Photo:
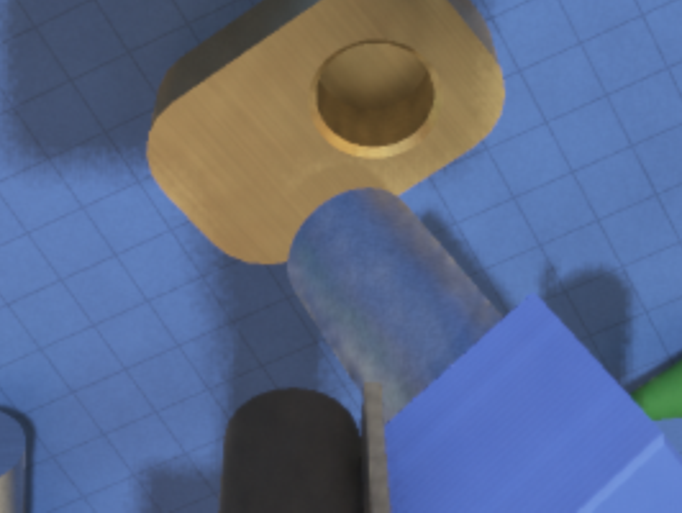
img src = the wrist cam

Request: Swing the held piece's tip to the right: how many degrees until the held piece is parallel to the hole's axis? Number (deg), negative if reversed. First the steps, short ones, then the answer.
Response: Tip at (352, 249)
30 mm back along its center line: (469, 406)
If it were straight, that would be at (362, 427)
The difference has a component of 108.7 px to the right
At about 9.71 px/mm, that's 108.7 / 9.71 = 11.2 mm
Its tail end leans asin(11.2 / 30) = 22° that way, so its tip points to the left
Answer: +22
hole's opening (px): (375, 99)
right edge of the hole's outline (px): (434, 95)
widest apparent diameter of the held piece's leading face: 141 px
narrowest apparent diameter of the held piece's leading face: 106 px
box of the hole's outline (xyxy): [316, 46, 434, 151]
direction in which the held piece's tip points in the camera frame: [-0.39, -0.32, 0.86]
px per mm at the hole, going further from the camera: 6.0
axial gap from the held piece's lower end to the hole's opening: 34.6 mm
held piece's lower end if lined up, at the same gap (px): (389, 241)
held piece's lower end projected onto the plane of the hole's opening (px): (344, 107)
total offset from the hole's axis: 4.7 mm
